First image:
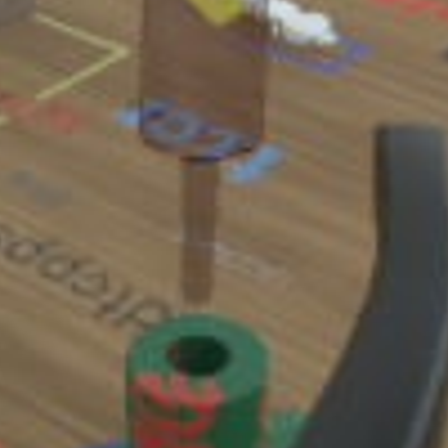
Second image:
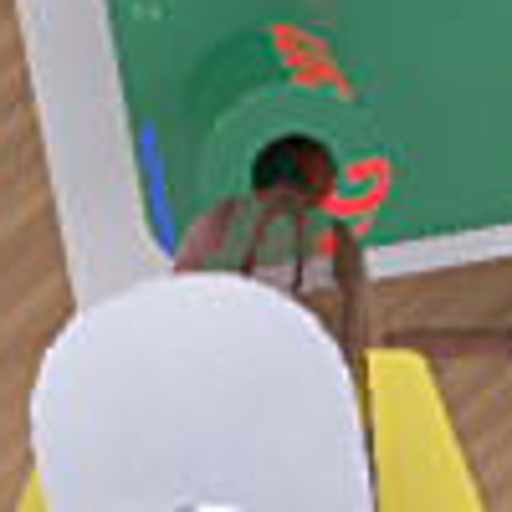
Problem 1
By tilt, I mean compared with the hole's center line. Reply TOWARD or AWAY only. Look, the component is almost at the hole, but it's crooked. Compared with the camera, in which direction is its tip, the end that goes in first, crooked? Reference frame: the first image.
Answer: TOWARD
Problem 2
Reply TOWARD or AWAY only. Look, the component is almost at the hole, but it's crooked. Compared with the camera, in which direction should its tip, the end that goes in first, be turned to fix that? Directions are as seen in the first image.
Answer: AWAY
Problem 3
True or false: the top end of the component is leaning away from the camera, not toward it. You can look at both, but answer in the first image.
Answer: True
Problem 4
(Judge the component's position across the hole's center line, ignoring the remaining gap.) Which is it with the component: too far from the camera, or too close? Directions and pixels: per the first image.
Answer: Too far from the camera, 1.8 mm.
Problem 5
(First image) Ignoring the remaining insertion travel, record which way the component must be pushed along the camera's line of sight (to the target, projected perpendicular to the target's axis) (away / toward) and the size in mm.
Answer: Toward, 1.8 mm
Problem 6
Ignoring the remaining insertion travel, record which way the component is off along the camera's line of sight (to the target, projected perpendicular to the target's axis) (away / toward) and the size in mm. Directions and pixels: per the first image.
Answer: Away, 1.8 mm
